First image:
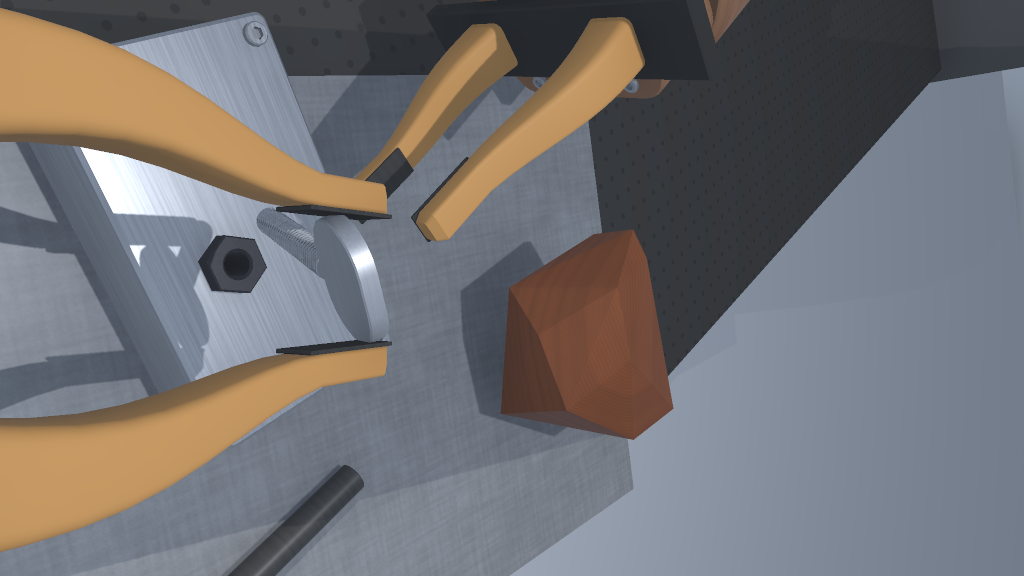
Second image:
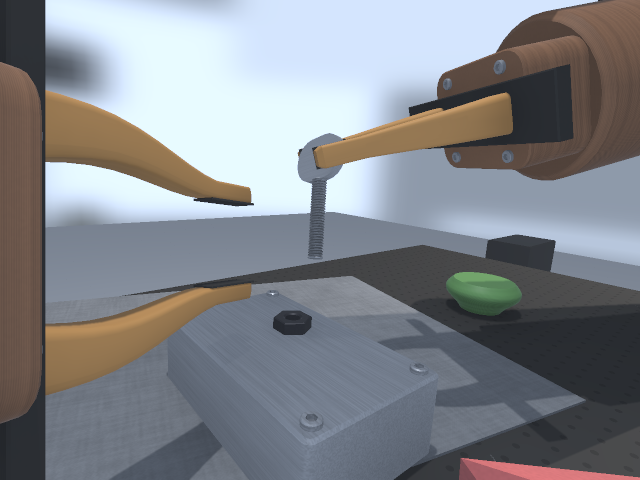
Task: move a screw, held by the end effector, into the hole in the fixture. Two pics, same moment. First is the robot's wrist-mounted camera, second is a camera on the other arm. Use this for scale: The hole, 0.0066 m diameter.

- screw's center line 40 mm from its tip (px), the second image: (320, 157)
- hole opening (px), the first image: (238, 264)
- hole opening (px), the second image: (292, 316)
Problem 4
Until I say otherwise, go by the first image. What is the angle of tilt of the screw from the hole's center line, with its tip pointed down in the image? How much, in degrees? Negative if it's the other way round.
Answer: -19
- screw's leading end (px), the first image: (269, 219)
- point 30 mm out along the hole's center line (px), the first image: (300, 262)
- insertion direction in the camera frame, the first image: [-0.71, 0.00, 0.70]
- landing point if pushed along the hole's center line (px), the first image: (216, 226)
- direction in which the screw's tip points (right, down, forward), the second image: [-0.06, 0.99, -0.16]
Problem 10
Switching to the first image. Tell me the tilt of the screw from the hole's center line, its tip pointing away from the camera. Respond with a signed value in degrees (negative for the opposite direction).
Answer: +8
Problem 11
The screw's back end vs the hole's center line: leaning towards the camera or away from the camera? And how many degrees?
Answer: towards, 8 degrees
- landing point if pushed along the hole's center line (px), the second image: (311, 324)
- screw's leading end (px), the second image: (315, 258)
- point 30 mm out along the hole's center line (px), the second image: (296, 244)
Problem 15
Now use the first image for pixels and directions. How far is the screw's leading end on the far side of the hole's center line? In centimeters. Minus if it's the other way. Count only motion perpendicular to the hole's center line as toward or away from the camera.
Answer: -0.46
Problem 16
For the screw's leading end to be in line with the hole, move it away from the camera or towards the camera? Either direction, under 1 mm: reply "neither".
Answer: away
